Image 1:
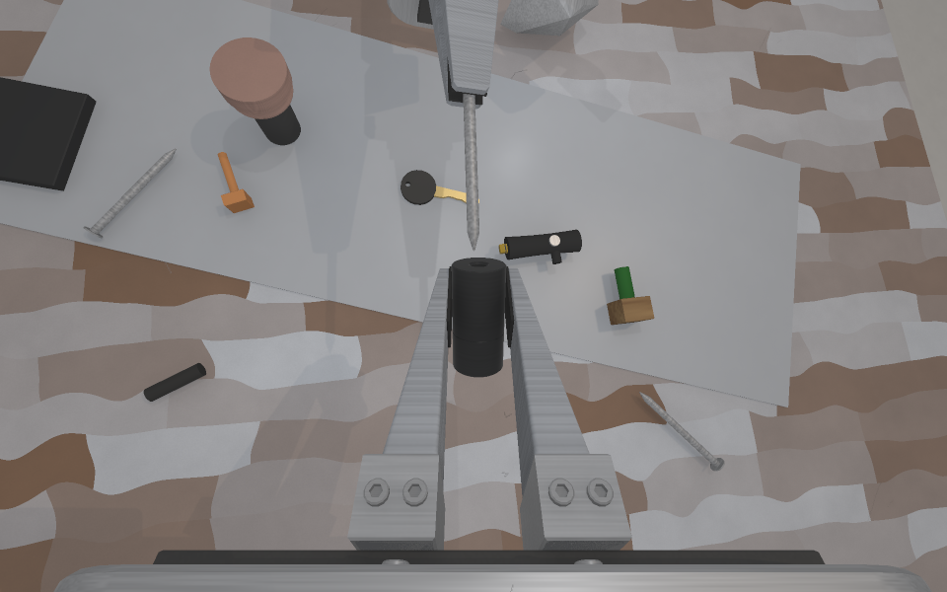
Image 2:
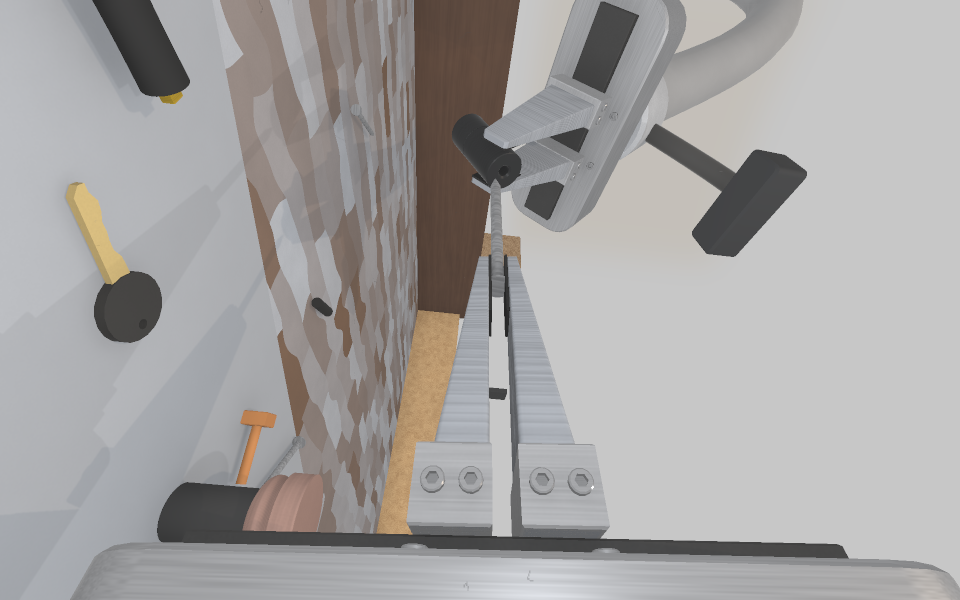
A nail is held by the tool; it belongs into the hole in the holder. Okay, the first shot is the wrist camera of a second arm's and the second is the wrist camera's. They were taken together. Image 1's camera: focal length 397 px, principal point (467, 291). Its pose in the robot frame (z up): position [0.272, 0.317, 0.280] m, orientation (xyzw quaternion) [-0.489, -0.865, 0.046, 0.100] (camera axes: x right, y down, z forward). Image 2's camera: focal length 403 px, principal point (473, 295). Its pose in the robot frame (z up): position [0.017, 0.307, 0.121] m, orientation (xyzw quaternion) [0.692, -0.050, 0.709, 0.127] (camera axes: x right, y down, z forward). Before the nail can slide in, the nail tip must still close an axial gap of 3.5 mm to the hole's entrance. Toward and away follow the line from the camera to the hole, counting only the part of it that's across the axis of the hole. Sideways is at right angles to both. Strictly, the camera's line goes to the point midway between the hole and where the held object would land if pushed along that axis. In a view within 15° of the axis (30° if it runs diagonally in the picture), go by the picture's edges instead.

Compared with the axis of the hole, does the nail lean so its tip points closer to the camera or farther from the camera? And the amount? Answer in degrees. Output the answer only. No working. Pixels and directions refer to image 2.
21.3 degrees farther
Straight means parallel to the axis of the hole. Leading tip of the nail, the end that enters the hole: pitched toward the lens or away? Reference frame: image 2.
Away
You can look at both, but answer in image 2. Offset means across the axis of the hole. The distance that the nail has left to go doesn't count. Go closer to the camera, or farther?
Farther.
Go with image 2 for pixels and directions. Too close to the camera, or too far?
Too close.
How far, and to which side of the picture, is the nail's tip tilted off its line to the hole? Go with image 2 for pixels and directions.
18.7° to the right
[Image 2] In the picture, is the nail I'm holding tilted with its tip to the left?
No
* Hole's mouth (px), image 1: (478, 264)
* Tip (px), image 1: (474, 250)
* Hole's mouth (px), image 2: (504, 171)
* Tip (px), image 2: (495, 179)
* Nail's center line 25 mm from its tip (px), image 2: (496, 208)
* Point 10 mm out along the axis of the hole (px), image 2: (514, 182)
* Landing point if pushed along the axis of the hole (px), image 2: (492, 175)
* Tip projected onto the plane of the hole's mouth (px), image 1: (473, 259)
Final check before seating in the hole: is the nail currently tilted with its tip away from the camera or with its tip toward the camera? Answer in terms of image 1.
It is tilted with its tip 28.0° toward the camera.
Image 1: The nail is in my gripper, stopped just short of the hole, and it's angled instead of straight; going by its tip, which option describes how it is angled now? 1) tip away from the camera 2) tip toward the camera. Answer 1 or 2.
2
